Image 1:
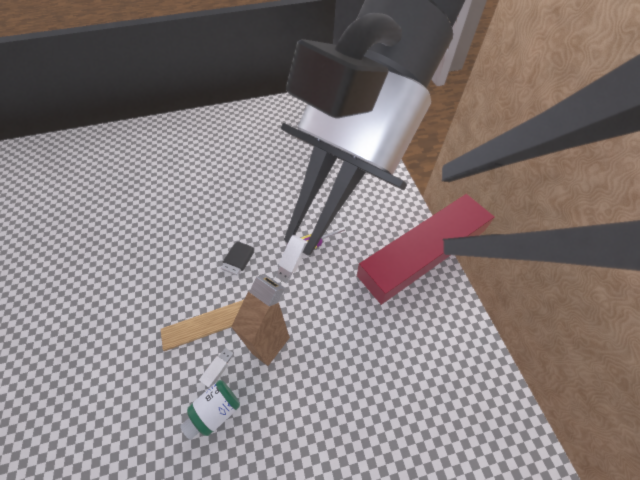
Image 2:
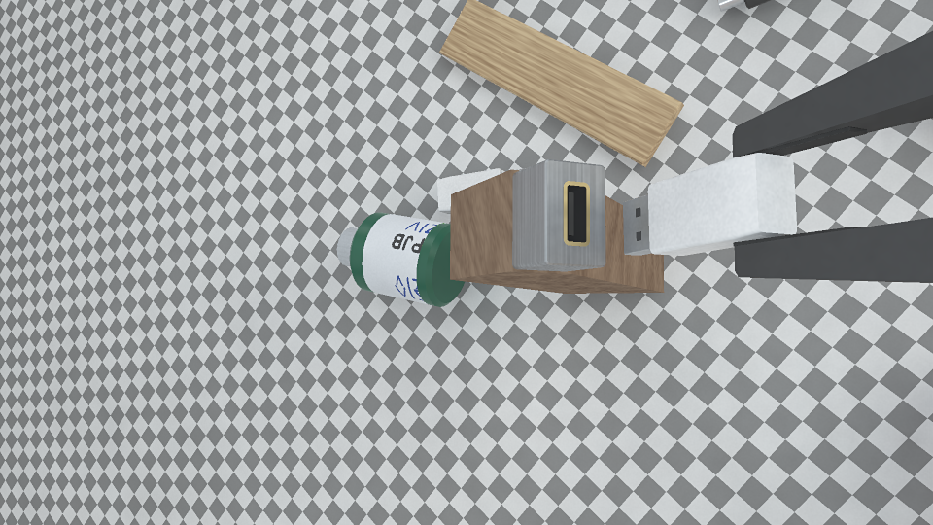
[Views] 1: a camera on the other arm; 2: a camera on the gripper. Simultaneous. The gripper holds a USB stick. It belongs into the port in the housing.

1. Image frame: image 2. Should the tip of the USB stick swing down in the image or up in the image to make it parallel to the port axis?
Up

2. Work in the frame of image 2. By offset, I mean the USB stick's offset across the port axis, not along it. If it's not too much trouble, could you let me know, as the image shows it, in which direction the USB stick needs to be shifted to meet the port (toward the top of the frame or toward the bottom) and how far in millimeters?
Toward the top of the frame, 6 mm

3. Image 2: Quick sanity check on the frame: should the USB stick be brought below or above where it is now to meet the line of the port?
Above

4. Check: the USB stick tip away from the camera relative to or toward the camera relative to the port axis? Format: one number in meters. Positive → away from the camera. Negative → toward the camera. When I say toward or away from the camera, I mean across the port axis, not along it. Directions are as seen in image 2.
+0.012

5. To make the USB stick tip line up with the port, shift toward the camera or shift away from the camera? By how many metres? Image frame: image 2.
Toward, 0.012 m

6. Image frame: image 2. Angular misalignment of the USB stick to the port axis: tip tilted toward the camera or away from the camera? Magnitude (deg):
Toward, 0.6°

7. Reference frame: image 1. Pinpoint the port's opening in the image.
(271, 282)

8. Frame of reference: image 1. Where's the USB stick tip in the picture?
(281, 280)

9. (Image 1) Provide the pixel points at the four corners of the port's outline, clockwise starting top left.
(263, 278), (267, 278), (278, 285), (275, 286)

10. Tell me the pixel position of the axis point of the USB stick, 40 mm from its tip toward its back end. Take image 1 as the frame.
(299, 240)

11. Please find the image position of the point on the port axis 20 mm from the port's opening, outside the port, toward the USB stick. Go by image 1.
(280, 262)

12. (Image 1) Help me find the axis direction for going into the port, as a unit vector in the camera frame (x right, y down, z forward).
[-0.44, 0.87, 0.21]

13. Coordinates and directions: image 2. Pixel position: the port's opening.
(576, 213)

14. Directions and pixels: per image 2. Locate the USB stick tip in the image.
(631, 228)

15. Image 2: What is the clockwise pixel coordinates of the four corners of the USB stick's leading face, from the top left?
(622, 201), (638, 203), (639, 255), (623, 254)

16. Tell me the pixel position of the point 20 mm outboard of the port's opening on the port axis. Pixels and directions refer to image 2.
(631, 200)

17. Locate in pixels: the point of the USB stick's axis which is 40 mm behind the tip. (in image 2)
(770, 195)

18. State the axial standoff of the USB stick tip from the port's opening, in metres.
0.002 m

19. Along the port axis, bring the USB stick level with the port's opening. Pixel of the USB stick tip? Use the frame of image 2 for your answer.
(626, 229)

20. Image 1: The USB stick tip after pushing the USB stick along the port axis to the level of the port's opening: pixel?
(280, 281)

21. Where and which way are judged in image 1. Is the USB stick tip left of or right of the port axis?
Right

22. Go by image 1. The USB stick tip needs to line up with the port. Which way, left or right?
Left
